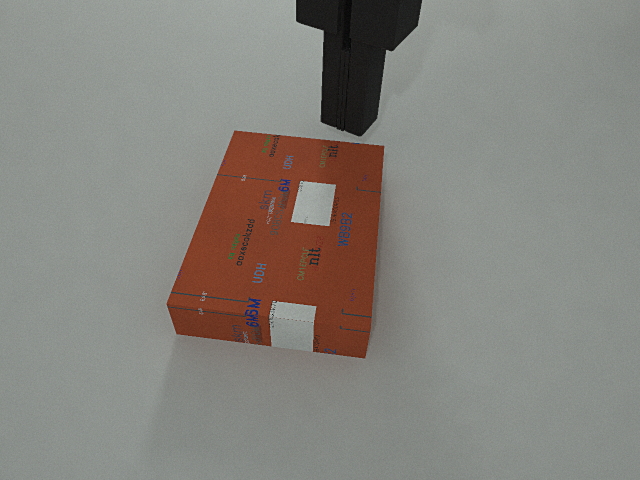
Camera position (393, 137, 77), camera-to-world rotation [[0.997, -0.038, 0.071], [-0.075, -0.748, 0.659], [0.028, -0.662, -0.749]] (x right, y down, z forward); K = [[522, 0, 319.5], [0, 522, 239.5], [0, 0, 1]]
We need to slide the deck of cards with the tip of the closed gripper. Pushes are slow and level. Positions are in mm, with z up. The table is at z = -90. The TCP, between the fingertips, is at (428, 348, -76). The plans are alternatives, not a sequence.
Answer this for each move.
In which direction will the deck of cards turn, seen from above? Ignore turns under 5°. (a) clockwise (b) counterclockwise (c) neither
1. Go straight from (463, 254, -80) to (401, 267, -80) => a
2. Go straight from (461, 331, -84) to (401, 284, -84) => b
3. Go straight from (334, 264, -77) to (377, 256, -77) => b
